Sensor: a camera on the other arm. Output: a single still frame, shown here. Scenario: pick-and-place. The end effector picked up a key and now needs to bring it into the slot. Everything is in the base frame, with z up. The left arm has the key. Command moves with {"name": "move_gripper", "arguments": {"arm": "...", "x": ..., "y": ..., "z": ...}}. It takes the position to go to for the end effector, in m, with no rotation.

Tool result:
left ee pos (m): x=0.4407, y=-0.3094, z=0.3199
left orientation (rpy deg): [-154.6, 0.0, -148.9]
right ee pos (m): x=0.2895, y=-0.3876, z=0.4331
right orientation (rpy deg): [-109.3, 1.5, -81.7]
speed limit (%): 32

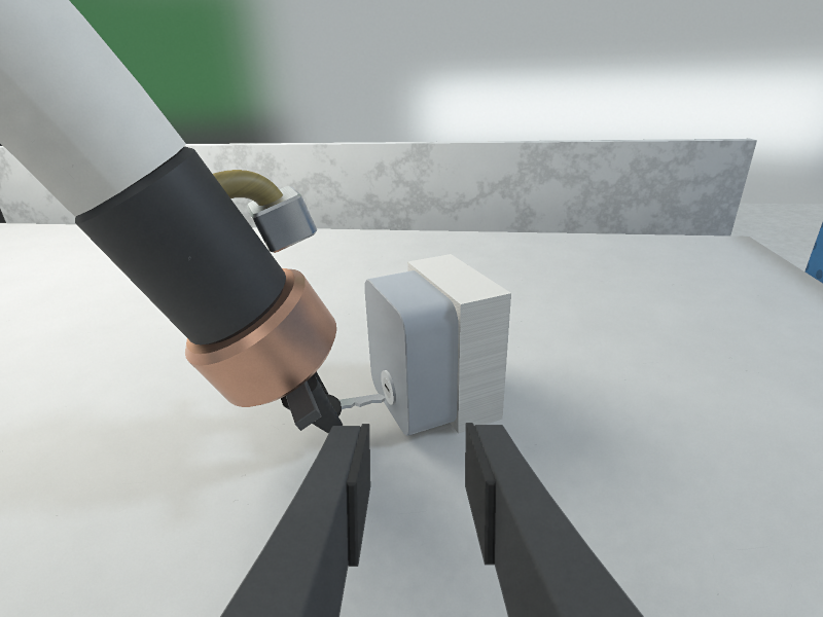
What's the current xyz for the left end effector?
x=0.4407, y=-0.3094, z=0.3199
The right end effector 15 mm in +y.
{"name": "move_gripper", "arguments": {"arm": "right", "x": 0.2895, "y": -0.3726, "z": 0.4331}}
